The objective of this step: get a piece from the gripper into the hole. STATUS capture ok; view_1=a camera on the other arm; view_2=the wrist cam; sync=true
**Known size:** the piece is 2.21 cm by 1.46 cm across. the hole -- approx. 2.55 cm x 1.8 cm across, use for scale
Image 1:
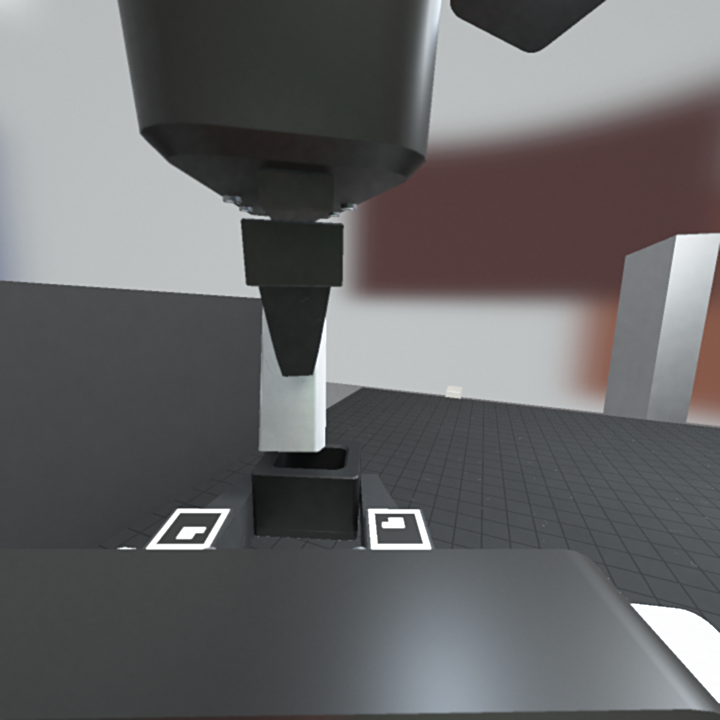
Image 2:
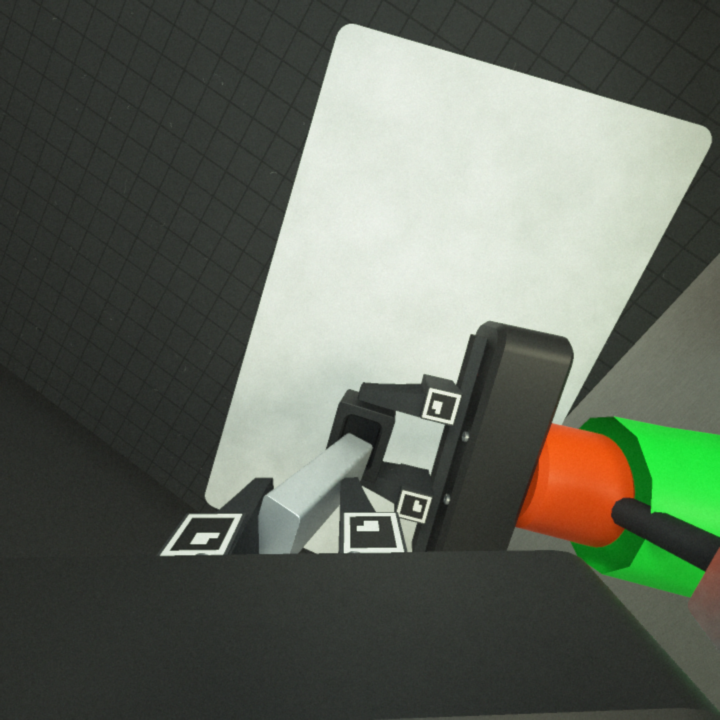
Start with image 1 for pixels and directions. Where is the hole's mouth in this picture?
(311, 455)
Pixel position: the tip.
(293, 448)
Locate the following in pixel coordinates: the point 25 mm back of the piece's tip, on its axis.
(294, 381)
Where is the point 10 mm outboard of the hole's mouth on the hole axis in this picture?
(311, 430)
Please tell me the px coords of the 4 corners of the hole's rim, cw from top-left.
(284, 443), (347, 445), (343, 468), (270, 465)
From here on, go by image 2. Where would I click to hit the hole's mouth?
(357, 443)
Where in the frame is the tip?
(353, 457)
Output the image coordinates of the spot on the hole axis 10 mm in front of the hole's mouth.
(354, 452)
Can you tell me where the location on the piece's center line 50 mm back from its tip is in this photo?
(294, 513)
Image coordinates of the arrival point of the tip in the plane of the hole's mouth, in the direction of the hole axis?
(354, 455)
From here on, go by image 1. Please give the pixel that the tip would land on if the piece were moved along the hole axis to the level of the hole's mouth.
(293, 454)
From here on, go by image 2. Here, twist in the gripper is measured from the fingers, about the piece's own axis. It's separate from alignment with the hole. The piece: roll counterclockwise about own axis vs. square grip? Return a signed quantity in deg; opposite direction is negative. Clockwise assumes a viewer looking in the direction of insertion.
-18
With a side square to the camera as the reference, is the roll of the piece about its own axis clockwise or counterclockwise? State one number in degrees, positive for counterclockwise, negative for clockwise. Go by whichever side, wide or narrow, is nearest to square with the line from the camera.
23
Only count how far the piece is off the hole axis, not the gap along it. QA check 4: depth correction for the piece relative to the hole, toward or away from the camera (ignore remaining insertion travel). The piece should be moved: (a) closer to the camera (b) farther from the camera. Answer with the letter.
a
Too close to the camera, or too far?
Too far.
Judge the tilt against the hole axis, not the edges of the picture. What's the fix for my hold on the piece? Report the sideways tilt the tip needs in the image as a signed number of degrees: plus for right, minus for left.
-16°
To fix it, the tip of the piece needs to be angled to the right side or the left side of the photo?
It needs to be angled to the left side.
